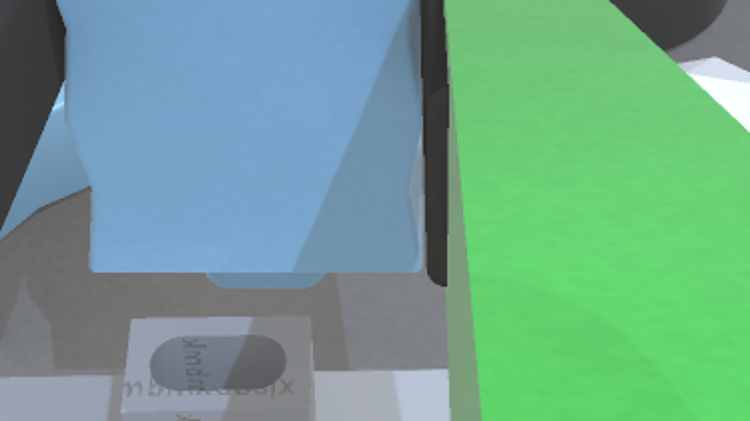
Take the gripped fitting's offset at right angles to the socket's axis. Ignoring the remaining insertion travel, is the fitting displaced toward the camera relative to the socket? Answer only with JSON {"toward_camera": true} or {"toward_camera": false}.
{"toward_camera": false}

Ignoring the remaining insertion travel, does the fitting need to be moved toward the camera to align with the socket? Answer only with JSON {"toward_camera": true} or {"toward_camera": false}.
{"toward_camera": true}

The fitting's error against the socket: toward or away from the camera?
Away

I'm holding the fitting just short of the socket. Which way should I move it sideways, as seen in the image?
Left.

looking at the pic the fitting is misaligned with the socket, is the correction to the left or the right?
to the left

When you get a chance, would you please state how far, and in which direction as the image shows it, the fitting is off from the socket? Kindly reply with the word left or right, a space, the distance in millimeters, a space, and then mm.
right 4.7 mm
